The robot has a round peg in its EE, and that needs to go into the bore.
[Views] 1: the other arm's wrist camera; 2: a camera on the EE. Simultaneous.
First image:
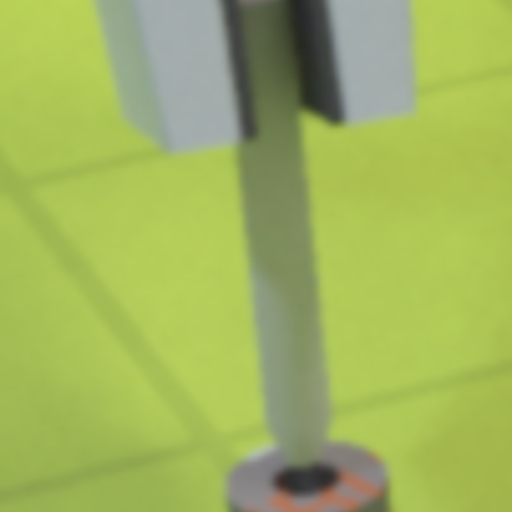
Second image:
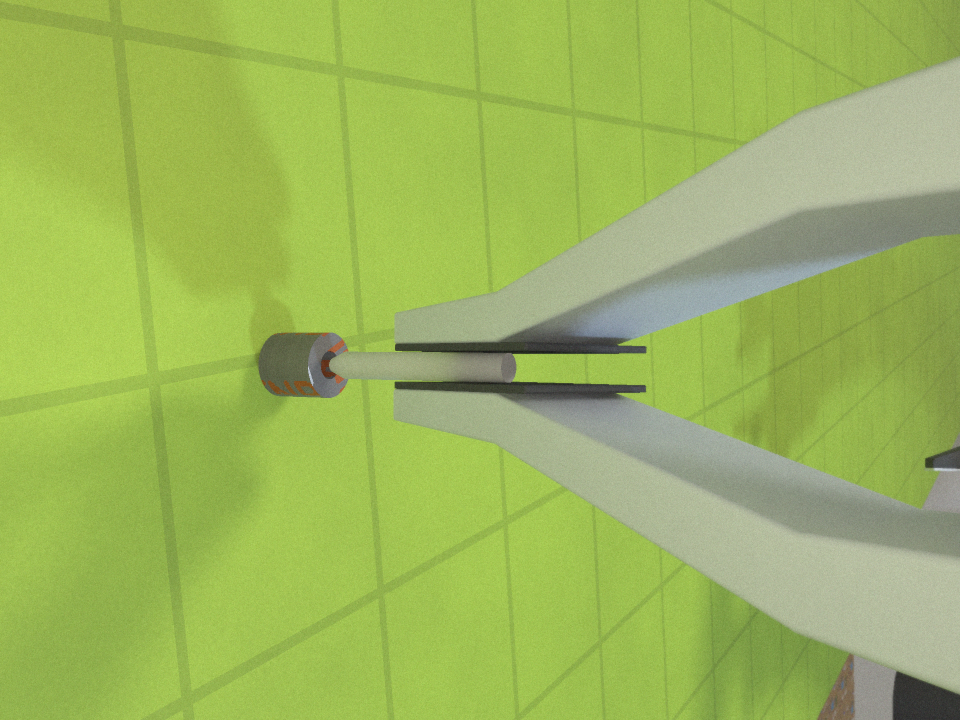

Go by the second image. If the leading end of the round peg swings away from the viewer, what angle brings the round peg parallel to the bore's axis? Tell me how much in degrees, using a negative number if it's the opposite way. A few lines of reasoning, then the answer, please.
Leading end at (333, 365)
30 mm back along its center line: (488, 367)
If it were straight, that would be at (490, 367)
The difference has a component of 1.6 px toward the viewer
At about 3.39 px/mm, that's 1.6 / 3.39 = 0.5 mm
Its back end leans asin(0.5 / 30) = 1° that way, so its leading end points away from the viewer
So: -1
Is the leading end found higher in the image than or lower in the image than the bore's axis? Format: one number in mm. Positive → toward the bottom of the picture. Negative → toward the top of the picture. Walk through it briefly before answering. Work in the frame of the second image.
Leading end at (333, 365), bore at (329, 365)
Gap along the axis ≈ 1.3 mm
Pushed straight in, it lands at (327, 365)
Its miss has a component of 0.1 px toward the top of the picture
Scale that way ≈ 6.01 px/mm
Offset = 0.1 / 6.01 = 0.0 mm
So: 0.0
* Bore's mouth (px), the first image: (306, 479)
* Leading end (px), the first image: (303, 457)
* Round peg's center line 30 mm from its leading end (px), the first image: (258, 40)
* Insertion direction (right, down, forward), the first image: [0.09, 0.88, 0.47]
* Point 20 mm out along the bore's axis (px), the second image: (429, 366)
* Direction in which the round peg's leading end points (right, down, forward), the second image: [-0.85, -0.01, 0.53]
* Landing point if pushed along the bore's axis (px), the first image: (304, 475)
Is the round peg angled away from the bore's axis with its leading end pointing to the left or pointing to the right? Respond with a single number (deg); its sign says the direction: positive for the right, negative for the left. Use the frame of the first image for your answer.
0
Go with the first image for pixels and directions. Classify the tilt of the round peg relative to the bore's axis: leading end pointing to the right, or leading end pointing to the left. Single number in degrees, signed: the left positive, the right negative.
0
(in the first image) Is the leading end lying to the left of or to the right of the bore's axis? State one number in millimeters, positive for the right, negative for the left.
-0.1
